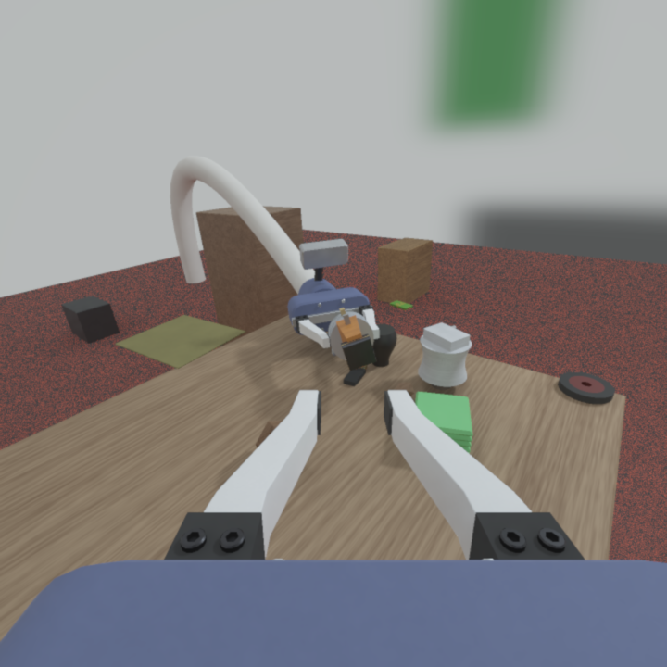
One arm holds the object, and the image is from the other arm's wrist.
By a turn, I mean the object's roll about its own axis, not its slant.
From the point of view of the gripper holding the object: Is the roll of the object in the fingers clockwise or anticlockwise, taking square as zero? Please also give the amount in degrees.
Clockwise, 13°
